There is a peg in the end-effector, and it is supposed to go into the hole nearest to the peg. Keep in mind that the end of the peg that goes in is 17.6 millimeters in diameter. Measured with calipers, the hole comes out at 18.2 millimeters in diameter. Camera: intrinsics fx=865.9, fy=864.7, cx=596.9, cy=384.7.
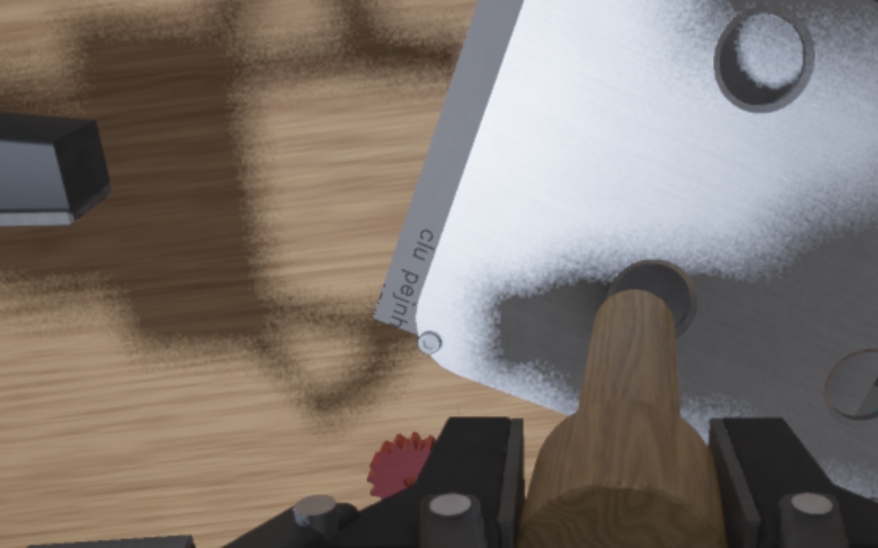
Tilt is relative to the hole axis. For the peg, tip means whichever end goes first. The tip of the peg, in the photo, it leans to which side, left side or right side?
right
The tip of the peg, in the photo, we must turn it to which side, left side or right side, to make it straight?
left
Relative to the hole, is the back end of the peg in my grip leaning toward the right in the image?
No
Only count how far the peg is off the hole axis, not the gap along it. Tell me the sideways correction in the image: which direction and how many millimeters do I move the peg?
Right, 4.9 mm
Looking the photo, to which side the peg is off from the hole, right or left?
Left
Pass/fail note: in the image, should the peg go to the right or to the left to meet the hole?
To the right
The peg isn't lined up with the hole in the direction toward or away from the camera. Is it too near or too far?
Too far
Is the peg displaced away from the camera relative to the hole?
Yes
